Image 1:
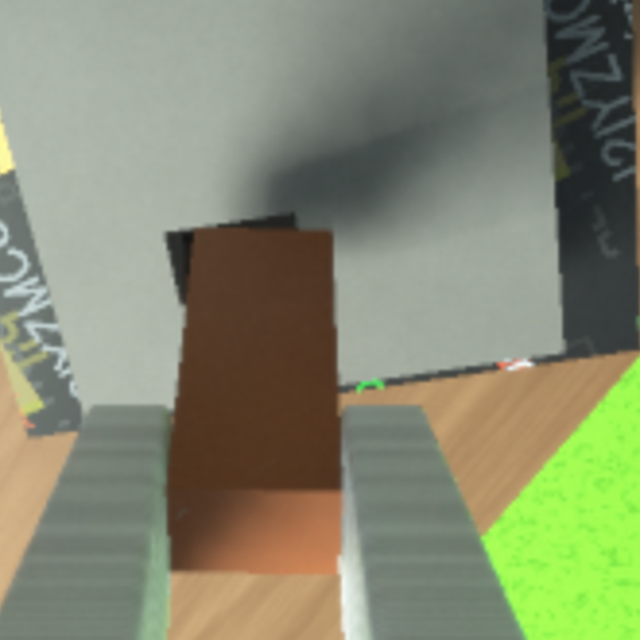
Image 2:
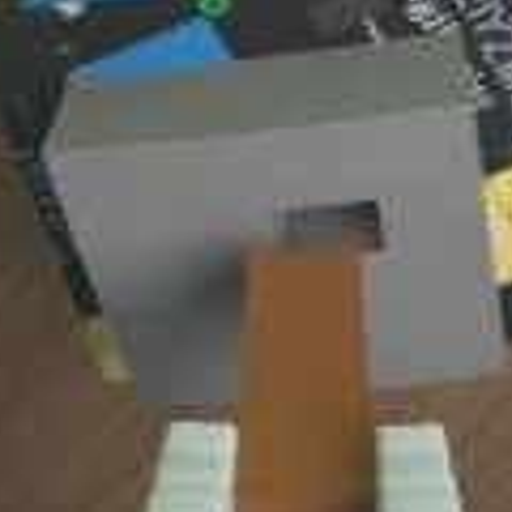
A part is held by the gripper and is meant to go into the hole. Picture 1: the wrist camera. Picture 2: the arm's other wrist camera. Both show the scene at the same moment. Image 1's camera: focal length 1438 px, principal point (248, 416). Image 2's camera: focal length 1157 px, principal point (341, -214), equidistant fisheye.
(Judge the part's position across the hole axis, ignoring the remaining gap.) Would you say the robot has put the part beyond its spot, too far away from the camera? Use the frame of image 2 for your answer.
Yes

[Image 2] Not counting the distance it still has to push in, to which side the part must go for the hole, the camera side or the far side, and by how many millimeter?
To the camera side, 2.4 mm.

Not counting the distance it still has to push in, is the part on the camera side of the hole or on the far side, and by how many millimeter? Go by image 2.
On the far side, 2.4 mm.

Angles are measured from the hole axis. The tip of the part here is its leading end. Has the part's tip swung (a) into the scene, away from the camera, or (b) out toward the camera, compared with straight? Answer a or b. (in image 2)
a

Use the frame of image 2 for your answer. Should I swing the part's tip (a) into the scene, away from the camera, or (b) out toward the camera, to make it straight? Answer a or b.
b

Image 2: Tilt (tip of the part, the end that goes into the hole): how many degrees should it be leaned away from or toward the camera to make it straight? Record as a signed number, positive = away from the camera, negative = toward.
-4°

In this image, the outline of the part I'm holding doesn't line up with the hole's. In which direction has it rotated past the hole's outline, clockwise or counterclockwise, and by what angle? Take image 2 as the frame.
Clockwise, 10°.

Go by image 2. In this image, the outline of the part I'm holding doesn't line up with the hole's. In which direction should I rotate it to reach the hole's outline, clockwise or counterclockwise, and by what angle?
Counterclockwise, 10°.

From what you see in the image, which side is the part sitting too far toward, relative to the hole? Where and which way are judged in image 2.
The left
